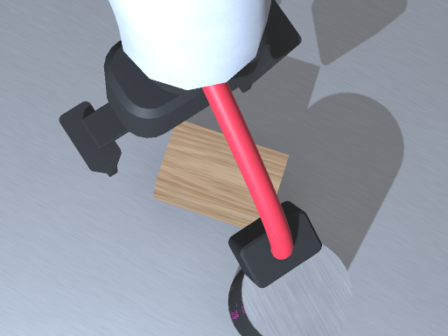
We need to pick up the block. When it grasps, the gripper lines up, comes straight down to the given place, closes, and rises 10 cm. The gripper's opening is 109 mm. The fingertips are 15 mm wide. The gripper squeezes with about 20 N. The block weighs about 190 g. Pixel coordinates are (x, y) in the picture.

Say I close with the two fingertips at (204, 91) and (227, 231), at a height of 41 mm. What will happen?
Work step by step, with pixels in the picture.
Way in: clear.
The fingers overlap it by 32 mm from their tips.
Width at the pads: 59 mm
Once gripped, the pads press on it about 15° from head-on.
Weight: about 190 g
Center of mass: (218, 177), 0 mm horizontally from the middle of where it's gripped
The pads can hold that.
Answer: It's held firmly, and lifts cleanly.
